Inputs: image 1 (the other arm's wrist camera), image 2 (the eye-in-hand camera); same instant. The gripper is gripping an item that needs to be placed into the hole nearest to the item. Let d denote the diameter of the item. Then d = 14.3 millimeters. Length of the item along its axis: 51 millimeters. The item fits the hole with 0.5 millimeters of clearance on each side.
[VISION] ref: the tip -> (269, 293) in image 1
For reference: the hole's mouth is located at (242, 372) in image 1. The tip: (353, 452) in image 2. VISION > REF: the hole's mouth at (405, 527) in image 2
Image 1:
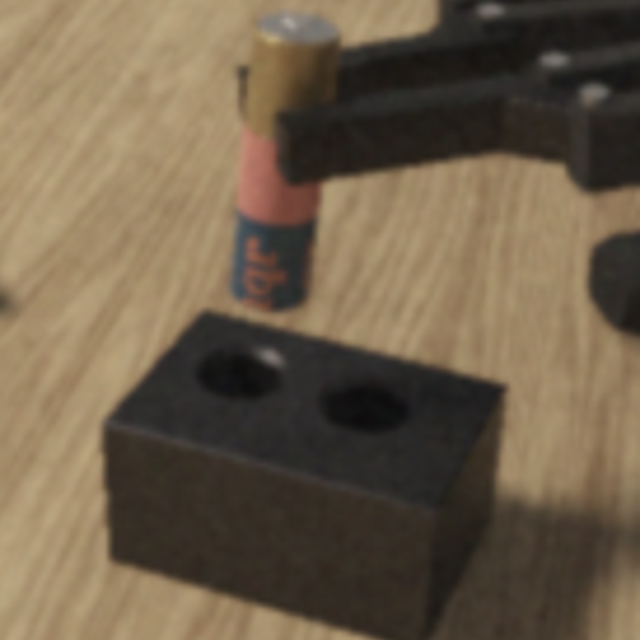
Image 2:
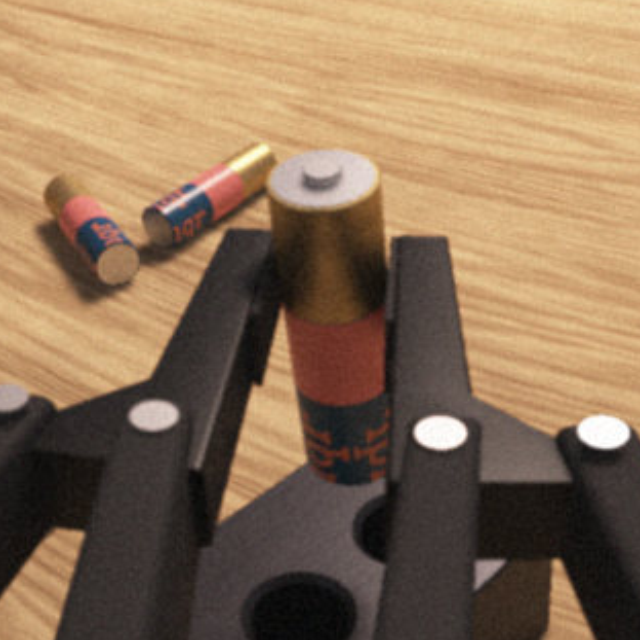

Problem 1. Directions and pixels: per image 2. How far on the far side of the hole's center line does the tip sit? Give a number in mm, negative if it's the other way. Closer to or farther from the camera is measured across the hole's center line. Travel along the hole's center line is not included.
-2.2
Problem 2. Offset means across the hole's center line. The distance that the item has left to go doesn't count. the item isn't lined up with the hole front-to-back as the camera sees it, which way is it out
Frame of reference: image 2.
forward, toward the camera
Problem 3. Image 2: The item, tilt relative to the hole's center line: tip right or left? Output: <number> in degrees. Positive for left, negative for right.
0
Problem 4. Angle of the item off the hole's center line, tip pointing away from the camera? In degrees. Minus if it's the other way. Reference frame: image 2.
4
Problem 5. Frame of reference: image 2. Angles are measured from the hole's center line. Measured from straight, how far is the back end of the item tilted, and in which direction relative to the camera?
4°, toward the camera
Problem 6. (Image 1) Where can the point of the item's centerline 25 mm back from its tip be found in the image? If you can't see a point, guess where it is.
(283, 165)
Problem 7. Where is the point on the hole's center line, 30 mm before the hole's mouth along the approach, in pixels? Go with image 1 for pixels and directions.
(243, 230)
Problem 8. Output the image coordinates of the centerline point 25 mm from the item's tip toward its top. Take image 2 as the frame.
(339, 330)
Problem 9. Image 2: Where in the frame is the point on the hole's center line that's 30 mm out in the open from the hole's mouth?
(395, 393)
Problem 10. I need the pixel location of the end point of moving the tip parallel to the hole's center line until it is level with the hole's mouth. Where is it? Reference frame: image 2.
(363, 540)
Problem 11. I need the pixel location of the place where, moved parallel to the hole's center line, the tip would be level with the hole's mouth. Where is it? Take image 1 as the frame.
(268, 389)
